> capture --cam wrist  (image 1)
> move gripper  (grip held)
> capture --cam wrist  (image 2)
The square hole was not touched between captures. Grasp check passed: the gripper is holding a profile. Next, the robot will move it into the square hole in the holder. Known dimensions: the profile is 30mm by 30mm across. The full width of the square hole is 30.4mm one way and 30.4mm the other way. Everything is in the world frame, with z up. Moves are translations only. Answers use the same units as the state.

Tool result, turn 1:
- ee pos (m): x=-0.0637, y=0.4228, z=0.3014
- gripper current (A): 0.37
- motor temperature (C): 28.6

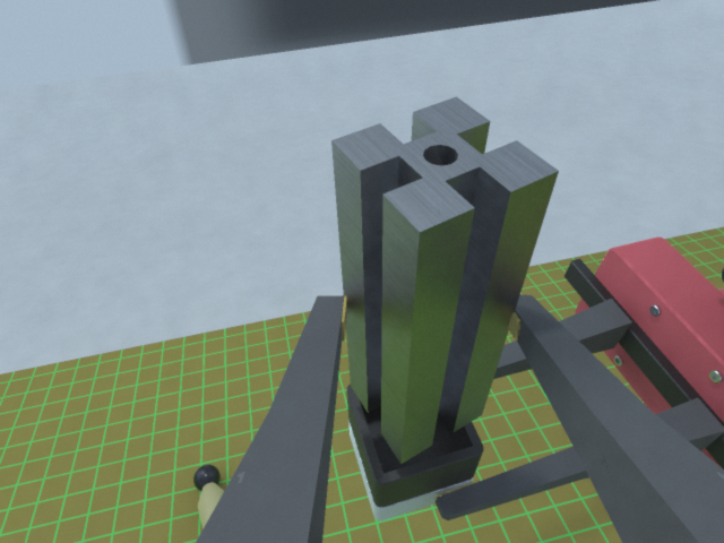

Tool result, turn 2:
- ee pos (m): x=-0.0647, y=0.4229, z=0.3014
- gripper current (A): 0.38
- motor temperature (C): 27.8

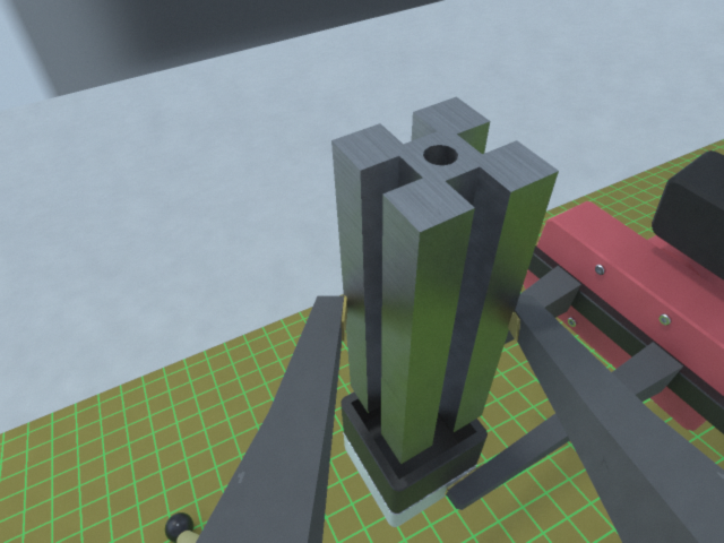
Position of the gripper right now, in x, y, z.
x=-0.0647, y=0.4229, z=0.3014
